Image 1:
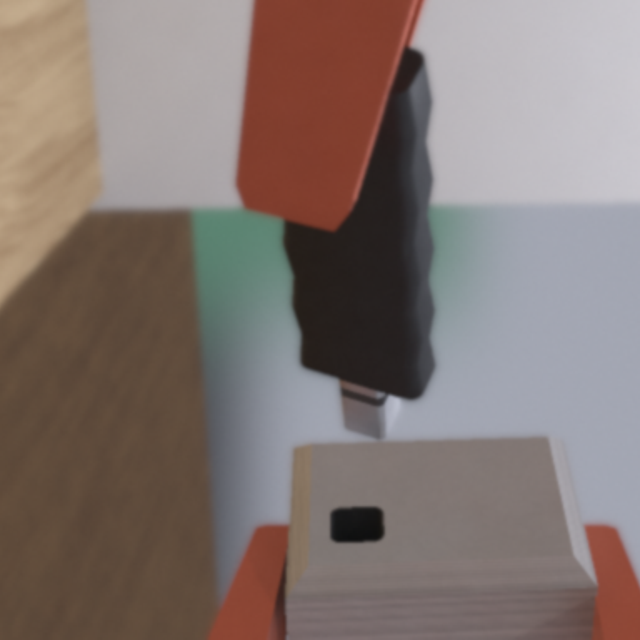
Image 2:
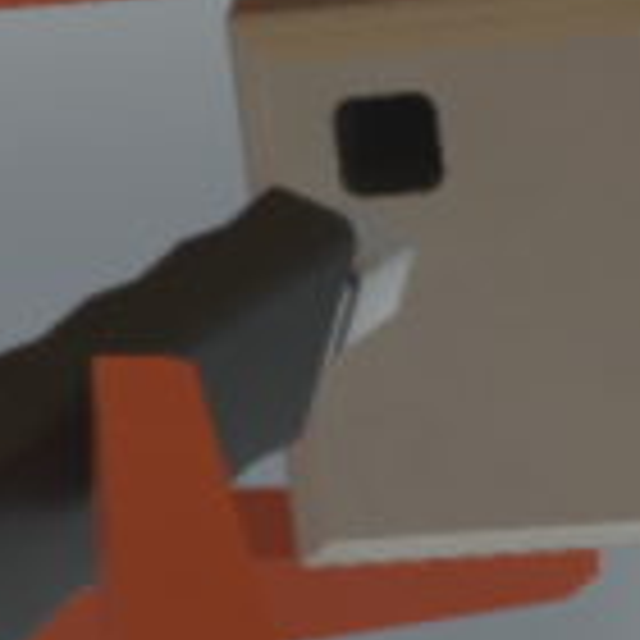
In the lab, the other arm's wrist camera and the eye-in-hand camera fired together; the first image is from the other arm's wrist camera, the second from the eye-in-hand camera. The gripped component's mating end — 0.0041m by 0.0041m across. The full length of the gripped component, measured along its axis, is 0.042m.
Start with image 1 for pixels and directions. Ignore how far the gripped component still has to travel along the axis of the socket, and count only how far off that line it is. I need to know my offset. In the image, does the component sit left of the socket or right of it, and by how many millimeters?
Right of it, 1 mm

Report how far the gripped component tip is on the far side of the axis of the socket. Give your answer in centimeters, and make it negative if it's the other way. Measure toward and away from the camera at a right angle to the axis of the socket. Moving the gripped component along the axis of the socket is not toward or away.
0.0

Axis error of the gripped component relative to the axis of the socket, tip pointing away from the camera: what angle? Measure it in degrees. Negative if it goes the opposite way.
+21

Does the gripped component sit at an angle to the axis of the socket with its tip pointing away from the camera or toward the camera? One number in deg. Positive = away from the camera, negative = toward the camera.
+21

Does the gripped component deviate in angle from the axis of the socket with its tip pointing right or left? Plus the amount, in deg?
right, 2 deg

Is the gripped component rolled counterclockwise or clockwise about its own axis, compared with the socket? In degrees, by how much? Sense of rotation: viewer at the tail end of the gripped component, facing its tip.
clockwise, 24 deg

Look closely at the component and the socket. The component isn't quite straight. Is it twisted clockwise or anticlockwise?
clockwise

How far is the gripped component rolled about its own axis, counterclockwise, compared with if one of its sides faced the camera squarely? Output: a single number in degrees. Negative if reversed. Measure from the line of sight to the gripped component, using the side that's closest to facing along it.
-26

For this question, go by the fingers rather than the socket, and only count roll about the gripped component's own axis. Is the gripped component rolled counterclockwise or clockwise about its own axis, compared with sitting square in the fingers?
clockwise
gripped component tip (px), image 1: (371, 417)
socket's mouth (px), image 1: (357, 524)
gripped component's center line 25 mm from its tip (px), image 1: (357, 230)
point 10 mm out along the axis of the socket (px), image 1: (355, 436)
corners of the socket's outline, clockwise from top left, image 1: (331, 508), (381, 506), (383, 540), (331, 542)
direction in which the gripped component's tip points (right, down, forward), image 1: [-0.02, 0.65, 0.76]
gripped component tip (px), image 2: (366, 258)
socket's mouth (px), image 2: (388, 145)
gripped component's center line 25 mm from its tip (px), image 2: (81, 450)
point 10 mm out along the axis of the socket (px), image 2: (370, 212)
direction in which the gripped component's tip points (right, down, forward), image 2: [0.50, -0.15, 0.85]
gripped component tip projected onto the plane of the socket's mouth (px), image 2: (388, 174)
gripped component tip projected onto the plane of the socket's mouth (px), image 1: (372, 525)

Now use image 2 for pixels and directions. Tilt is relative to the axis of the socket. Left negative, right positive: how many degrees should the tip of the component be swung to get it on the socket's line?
-20°

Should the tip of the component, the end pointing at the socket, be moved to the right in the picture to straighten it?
No
